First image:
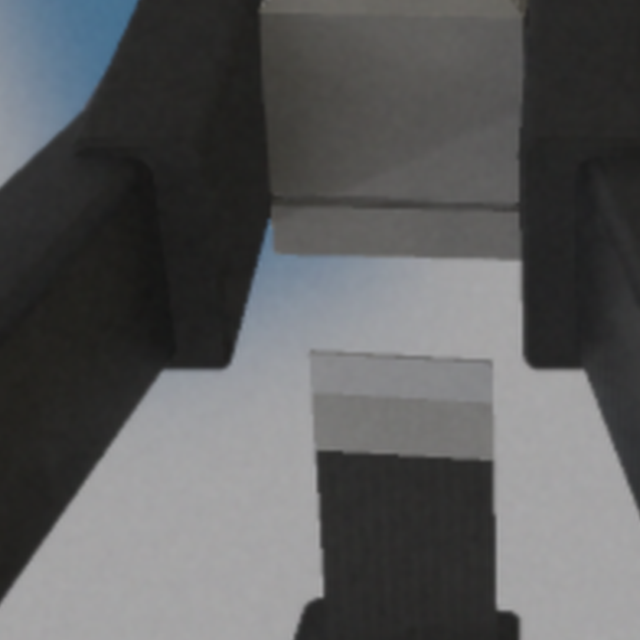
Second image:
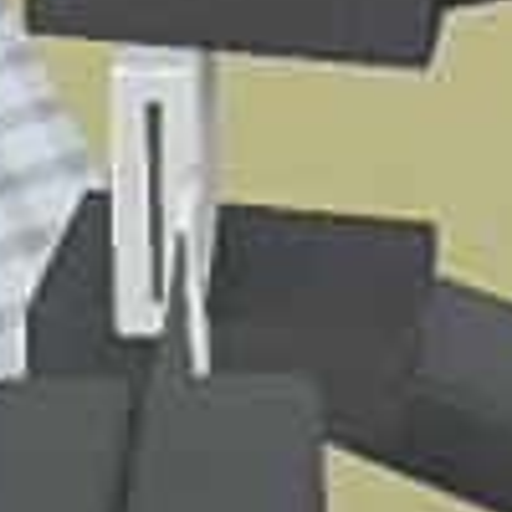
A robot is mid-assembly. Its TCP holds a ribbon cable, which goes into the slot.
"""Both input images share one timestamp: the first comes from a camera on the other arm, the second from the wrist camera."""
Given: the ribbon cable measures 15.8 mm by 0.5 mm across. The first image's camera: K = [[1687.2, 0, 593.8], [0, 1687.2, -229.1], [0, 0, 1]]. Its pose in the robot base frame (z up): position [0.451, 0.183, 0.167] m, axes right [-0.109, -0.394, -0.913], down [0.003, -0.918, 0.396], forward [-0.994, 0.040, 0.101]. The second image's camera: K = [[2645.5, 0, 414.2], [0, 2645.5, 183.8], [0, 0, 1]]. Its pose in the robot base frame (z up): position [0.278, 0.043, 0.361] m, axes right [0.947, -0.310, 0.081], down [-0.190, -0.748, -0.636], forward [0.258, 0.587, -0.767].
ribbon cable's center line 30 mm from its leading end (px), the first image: (411, 633)
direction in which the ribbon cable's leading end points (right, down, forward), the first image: [0.00, -0.95, -0.32]
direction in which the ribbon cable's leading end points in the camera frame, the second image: [0.00, -0.44, 0.90]
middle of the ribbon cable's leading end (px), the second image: (199, 265)
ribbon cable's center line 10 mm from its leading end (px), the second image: (188, 337)

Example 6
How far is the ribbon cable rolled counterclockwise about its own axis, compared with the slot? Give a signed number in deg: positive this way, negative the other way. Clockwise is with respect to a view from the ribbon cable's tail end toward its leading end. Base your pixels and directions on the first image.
3

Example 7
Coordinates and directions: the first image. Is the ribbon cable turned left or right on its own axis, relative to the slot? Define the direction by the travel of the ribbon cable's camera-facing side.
left
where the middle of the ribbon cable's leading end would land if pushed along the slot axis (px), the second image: (207, 207)
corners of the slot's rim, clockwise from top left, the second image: (145, 104), (159, 104), (164, 307), (151, 306)
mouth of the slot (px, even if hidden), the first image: (404, 239)
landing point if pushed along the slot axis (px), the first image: (397, 265)
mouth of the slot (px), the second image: (155, 207)

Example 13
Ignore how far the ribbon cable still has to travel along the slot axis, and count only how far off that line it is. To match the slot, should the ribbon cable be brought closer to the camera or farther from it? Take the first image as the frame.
Farther

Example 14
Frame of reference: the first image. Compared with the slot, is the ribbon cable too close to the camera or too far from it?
Too close
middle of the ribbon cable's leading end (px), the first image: (400, 356)
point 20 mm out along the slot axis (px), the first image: (412, 431)

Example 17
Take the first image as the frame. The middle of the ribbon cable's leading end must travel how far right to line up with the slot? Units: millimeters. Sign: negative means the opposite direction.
0.7

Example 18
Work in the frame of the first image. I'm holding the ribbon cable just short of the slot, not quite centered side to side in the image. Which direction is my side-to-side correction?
Rightward.

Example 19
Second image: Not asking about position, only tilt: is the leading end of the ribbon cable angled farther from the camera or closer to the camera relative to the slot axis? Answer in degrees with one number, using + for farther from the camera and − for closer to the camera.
0
